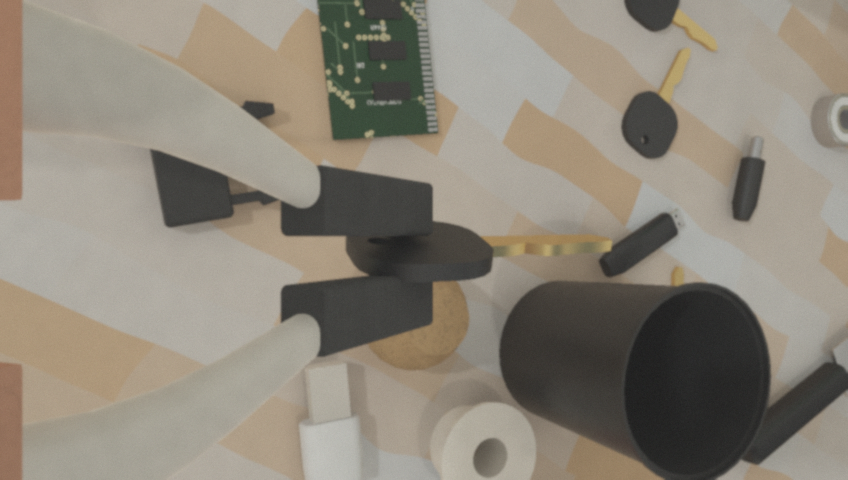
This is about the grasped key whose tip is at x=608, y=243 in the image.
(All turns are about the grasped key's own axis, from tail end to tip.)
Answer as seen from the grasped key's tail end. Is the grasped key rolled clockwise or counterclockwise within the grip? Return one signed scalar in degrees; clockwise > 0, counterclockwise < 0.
+18

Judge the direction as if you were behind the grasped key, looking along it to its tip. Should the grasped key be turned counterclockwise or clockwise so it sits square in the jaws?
counterclockwise

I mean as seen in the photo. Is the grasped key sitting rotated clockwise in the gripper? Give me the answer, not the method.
yes
